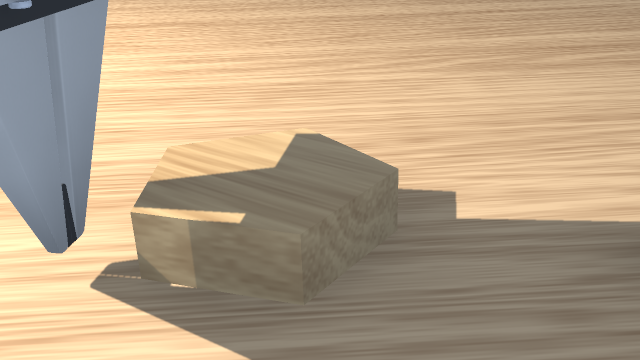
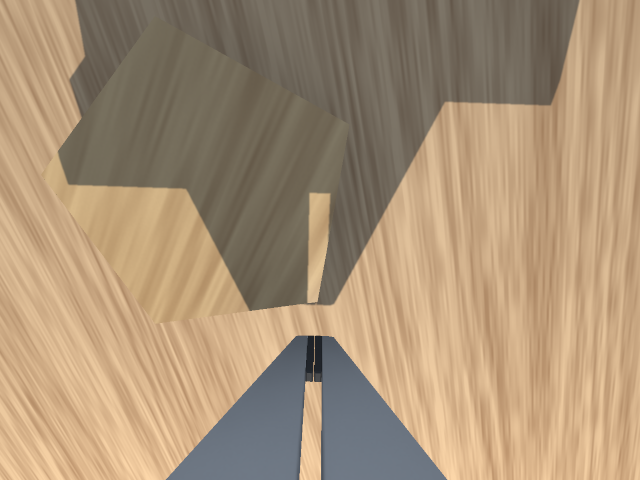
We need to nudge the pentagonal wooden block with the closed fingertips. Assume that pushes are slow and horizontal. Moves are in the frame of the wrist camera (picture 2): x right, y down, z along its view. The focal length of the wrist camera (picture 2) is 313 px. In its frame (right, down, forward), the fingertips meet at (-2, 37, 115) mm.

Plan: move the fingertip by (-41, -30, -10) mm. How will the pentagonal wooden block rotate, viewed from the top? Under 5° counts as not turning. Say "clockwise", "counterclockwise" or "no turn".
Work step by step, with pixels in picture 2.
The push goes from (314, 339) to (193, 259).
In picture 2, it goes mostly left.
The center of mass is at (217, 194).
The push's line passes below the center of mass.
Pushing left, below the center of mass, turns it clockwise.
Answer: clockwise

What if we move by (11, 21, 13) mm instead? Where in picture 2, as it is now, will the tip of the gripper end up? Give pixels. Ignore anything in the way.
(341, 379)

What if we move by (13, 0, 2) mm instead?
(350, 337)

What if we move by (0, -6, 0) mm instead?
(314, 323)
